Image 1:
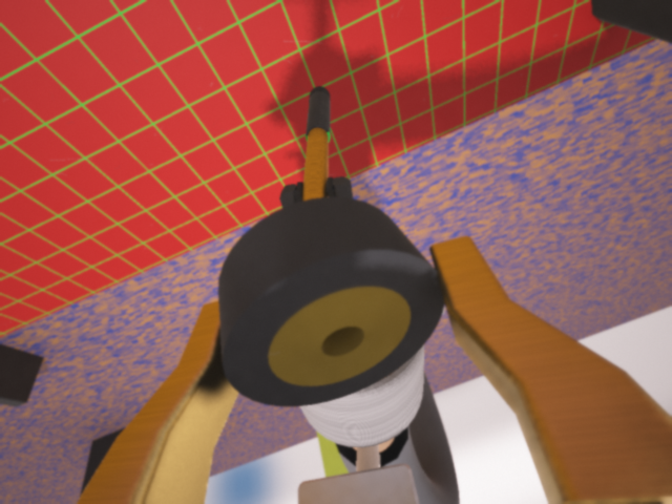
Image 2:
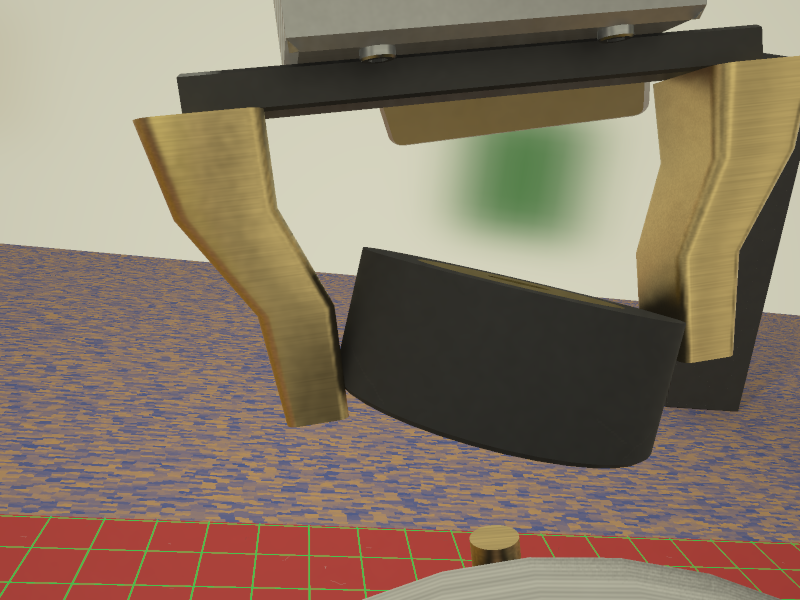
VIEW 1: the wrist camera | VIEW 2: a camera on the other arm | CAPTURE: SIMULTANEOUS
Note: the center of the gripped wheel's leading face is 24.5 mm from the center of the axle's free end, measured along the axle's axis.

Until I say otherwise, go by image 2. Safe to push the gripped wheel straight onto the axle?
No. Swing the gripped wheel's back end 19° left and 6° to the near side, pivoting on its leading end. Move the gripped wheel 1.0 mm left and 3.4 mm to the far side. Then guide it straight on.
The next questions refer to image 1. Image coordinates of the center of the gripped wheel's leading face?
[317, 279]
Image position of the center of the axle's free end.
[314, 212]
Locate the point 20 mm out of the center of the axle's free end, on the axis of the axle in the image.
[311, 259]
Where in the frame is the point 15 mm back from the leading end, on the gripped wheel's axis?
[334, 321]
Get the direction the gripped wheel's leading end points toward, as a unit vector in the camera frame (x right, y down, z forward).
[-0.31, -0.59, 0.75]
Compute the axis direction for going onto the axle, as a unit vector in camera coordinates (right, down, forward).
[0.00, -0.73, 0.69]
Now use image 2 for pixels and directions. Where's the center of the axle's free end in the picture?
[494, 537]
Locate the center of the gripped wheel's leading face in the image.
[488, 408]
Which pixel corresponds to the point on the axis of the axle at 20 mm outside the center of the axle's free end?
[483, 427]
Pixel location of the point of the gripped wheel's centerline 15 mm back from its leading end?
[509, 319]
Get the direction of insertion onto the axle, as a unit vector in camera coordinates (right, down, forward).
[0.11, 0.98, 0.16]
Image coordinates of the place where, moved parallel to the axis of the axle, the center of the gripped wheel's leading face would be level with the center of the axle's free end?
[501, 546]
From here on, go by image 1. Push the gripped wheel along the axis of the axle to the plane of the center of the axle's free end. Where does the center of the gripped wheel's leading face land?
[319, 219]
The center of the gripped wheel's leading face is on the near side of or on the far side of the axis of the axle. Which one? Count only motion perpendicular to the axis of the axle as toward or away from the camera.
far side
